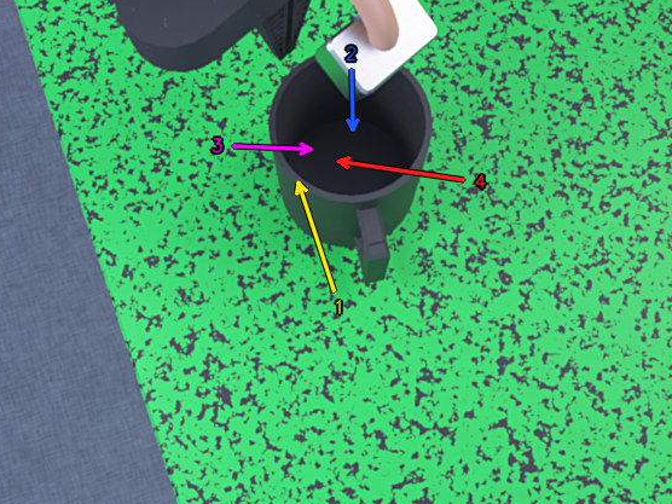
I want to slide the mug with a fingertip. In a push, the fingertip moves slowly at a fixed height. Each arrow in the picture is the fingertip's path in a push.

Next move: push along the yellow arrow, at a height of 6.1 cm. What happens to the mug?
It slides, and turns clockwise by about 30° (seen from above).
